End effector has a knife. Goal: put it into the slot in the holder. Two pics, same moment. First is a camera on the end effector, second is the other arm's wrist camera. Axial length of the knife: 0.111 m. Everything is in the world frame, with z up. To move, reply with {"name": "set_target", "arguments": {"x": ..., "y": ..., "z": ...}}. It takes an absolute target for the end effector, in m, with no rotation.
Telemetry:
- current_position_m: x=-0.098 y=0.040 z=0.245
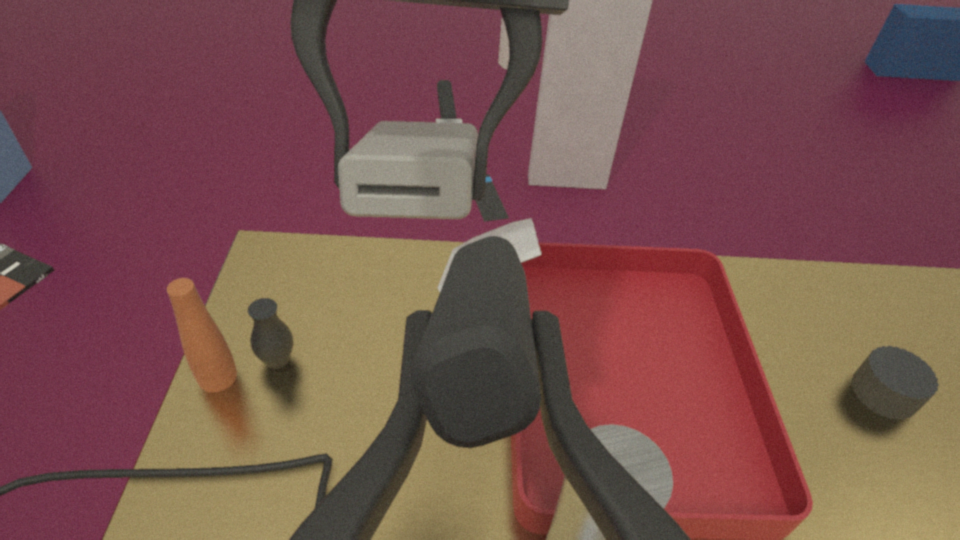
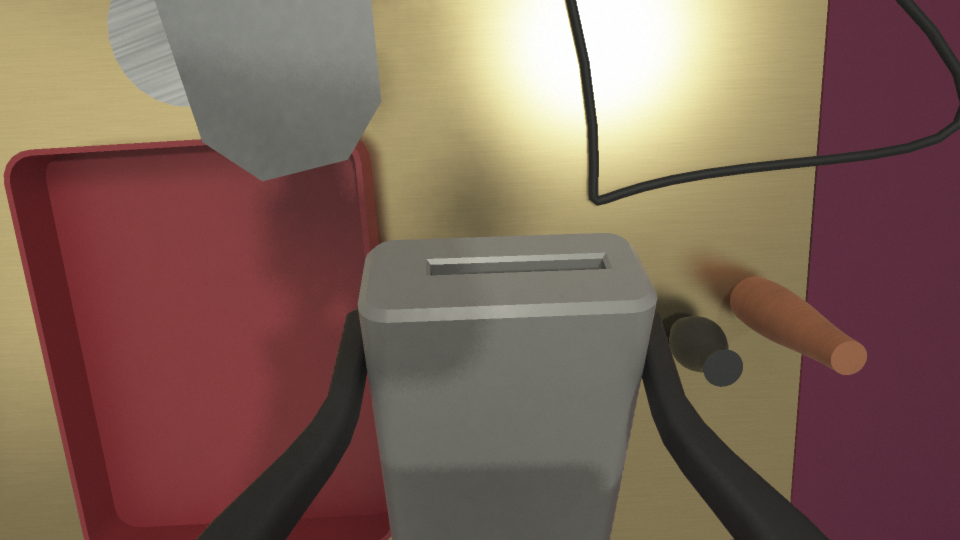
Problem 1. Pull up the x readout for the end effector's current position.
-0.098 m
